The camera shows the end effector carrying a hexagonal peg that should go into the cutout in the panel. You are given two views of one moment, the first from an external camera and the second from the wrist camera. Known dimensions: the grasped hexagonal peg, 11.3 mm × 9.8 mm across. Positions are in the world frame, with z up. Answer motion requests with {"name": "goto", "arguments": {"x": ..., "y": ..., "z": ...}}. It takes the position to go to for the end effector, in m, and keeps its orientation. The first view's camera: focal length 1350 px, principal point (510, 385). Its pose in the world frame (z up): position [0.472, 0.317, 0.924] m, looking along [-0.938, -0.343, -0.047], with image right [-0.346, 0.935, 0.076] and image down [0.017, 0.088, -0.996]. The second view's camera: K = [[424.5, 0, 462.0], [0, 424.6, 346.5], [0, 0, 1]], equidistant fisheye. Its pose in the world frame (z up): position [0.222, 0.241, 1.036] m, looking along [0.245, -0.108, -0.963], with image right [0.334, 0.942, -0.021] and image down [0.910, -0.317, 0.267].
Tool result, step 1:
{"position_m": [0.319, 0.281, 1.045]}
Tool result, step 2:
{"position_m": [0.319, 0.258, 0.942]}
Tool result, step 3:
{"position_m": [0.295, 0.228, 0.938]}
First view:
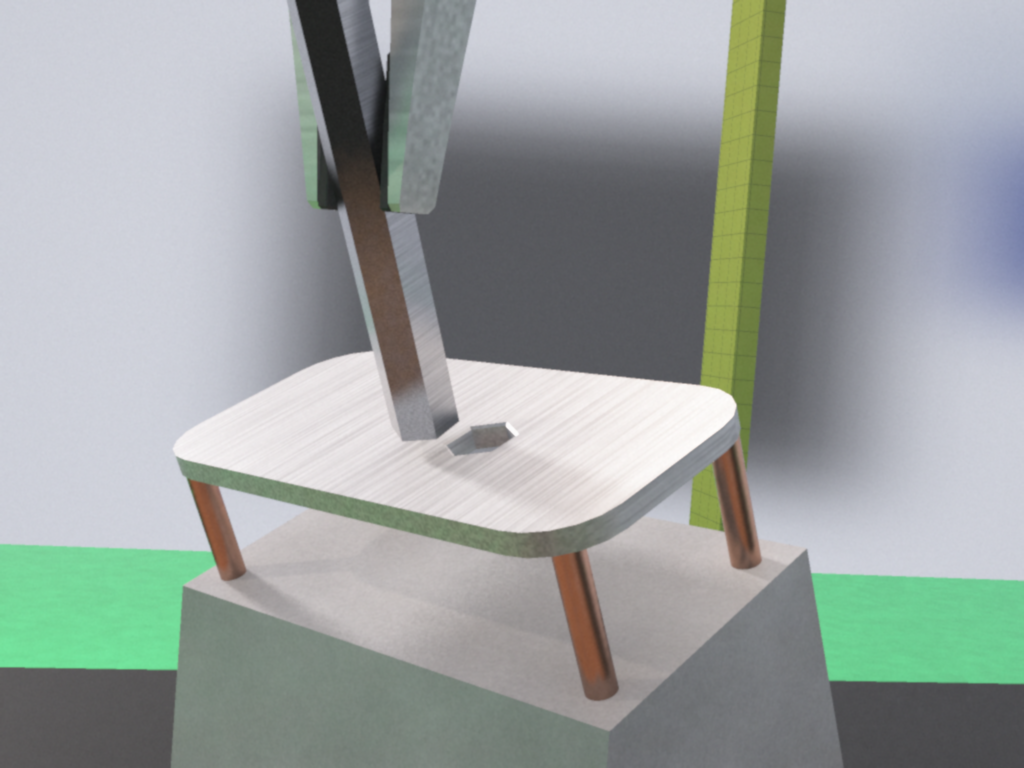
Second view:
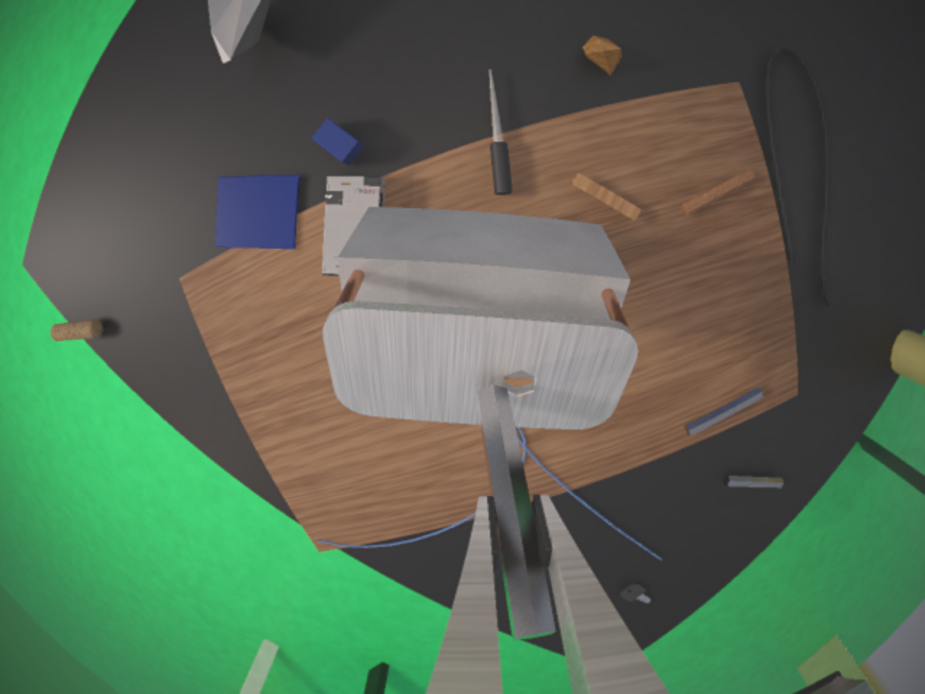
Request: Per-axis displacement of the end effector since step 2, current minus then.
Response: [-0.024, -0.030, -0.004]
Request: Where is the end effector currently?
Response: [0.295, 0.228, 0.938]
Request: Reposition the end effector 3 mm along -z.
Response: {"name": "goto", "arguments": {"x": 0.295, "y": 0.228, "z": 0.935}}
